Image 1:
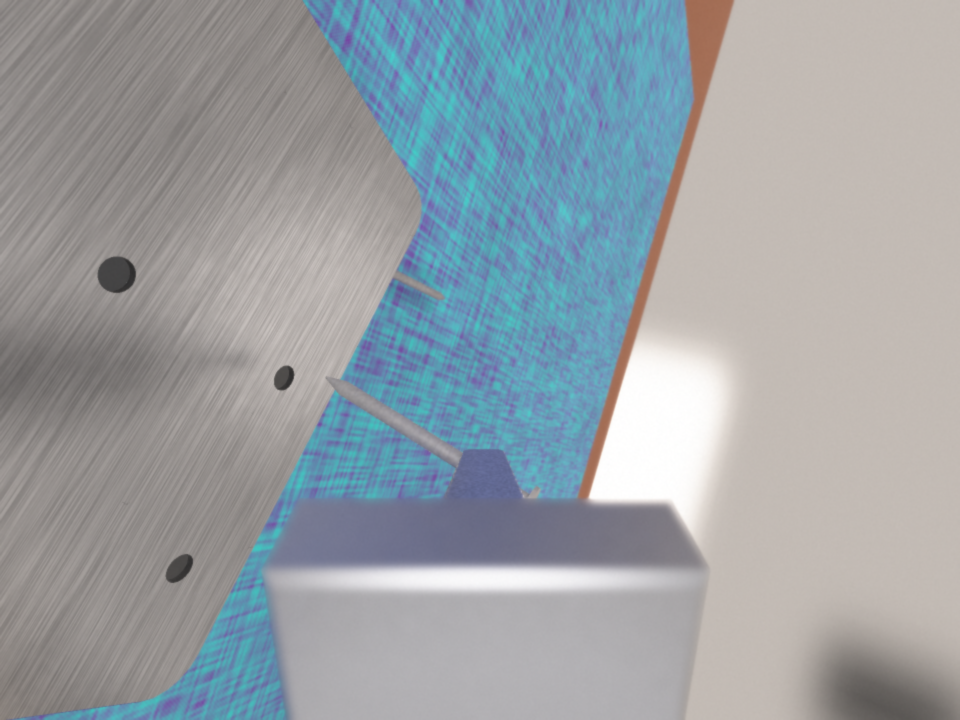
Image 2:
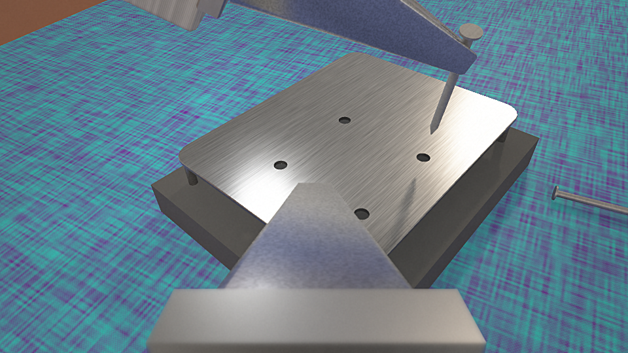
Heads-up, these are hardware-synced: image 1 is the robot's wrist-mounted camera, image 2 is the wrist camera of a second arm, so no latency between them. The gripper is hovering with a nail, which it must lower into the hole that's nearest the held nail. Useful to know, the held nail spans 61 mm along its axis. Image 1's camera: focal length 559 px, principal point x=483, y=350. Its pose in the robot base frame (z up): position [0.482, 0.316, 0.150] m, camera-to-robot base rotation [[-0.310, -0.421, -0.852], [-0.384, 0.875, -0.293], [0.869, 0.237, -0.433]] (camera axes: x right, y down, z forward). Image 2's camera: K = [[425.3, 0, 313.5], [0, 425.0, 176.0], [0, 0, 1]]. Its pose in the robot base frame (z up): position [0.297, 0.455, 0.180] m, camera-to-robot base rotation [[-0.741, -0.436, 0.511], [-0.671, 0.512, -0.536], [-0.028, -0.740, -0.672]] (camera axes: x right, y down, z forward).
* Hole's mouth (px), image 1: x=284, y=378
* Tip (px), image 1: x=326, y=377
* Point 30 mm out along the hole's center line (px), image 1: x=373, y=410
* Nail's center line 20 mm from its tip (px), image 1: x=387, y=415
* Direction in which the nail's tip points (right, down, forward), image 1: [-0.84, -0.46, 0.30]
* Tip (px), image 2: x=431, y=134
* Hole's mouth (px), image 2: x=423, y=157
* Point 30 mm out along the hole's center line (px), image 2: x=432, y=106
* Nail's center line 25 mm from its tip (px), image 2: x=445, y=98
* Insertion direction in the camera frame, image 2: [0.03, 0.74, 0.67]
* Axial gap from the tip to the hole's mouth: 12.3 mm
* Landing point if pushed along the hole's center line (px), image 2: x=427, y=153
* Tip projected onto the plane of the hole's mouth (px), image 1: x=291, y=365
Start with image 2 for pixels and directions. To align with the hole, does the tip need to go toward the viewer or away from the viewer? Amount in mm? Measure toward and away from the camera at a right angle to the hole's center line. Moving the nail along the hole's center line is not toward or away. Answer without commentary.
Toward, 3.5 mm
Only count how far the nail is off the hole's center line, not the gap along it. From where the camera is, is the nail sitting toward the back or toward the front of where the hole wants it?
back
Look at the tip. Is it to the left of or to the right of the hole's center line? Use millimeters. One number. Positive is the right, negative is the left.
1.6
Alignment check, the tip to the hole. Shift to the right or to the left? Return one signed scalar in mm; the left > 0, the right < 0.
1.6
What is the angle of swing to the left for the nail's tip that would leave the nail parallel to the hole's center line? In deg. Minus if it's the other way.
-7
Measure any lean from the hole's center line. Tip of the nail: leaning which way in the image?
Left
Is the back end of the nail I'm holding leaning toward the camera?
Yes.
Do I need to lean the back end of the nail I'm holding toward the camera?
No.
